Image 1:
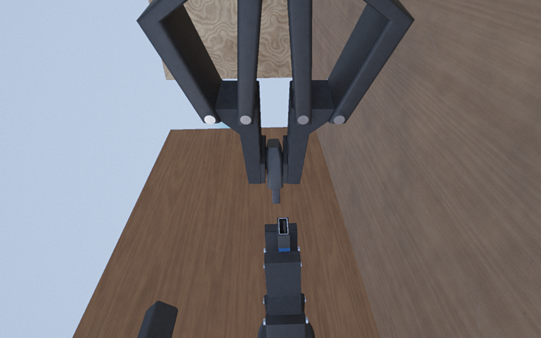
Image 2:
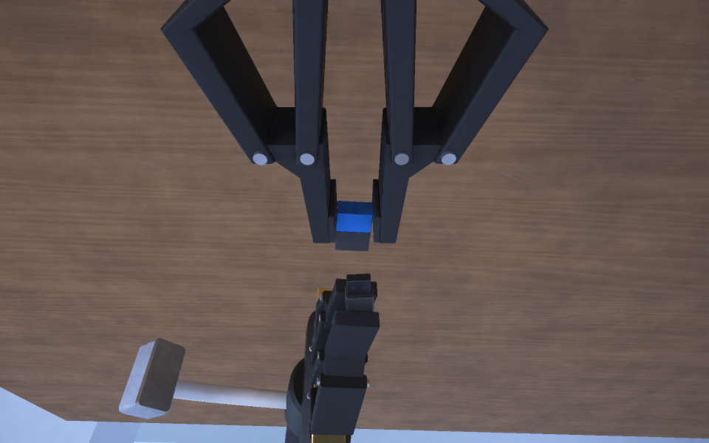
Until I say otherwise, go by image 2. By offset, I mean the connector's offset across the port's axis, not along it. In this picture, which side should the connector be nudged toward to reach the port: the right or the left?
It should be nudged toward the left.

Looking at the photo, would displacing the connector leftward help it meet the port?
Yes

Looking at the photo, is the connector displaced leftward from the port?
No

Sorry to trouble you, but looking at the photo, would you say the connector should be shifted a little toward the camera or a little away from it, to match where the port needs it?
away

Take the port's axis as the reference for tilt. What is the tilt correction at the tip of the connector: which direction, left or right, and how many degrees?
Right, 6°

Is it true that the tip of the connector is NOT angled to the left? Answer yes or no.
no
